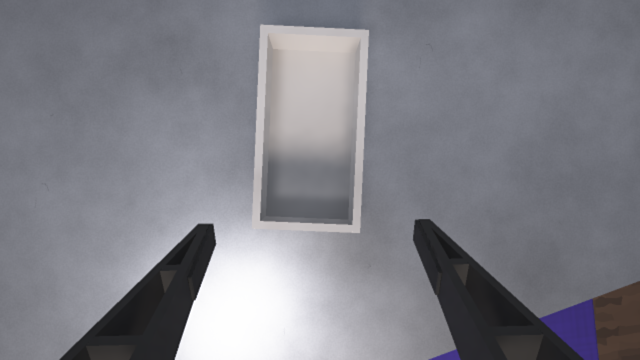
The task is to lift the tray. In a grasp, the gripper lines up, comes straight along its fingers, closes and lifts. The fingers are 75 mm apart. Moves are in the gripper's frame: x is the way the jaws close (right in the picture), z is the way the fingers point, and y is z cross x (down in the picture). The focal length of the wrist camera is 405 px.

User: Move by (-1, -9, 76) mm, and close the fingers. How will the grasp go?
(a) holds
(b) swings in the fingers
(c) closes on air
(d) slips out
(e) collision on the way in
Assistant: a

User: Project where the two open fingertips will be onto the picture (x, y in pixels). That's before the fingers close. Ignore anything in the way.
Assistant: (241, 141) and (380, 139)

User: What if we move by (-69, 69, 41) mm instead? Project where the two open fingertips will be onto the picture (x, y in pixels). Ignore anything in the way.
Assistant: (117, 303) and (257, 300)

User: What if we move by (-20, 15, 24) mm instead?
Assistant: (186, 233) and (354, 230)

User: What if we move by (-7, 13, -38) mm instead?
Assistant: (170, 338) and (415, 332)

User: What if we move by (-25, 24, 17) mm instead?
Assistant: (173, 259) and (343, 255)
